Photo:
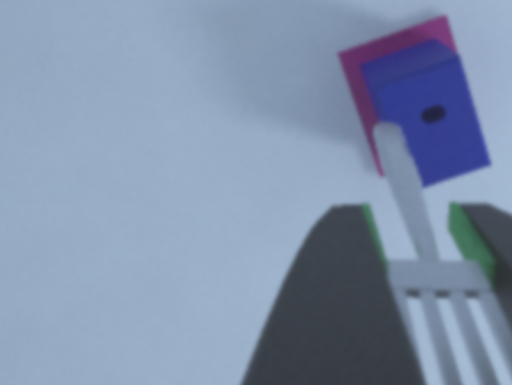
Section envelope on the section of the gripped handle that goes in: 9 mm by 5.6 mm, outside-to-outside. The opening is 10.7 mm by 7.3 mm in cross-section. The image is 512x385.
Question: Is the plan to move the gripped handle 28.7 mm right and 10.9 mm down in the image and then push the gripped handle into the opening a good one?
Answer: Not yet. Swing the gripped handle's rear end 3° right, pivoting on its leading end. Turn it 20° counterclockwise, as seen from its rear end. Then make that move, and guide it straight in.

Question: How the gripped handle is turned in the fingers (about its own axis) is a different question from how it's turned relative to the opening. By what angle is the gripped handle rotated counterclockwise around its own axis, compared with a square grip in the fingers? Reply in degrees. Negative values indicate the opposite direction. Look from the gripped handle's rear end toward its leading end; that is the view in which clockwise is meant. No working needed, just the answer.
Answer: 0

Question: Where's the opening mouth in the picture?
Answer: (433, 114)

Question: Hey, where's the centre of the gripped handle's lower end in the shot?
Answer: (385, 127)

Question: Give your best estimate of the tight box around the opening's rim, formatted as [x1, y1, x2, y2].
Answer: [421, 104, 445, 124]

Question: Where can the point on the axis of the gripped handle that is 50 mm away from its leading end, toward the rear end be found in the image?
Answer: (407, 193)

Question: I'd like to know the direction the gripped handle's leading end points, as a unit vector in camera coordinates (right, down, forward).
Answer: [0.03, -0.27, 0.96]

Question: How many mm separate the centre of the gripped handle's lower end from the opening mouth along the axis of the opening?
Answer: Hard to tell at this size: about 37 to 64 mm. A closer look would help.

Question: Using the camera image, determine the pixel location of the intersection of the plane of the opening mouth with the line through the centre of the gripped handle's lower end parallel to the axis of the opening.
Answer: (366, 89)
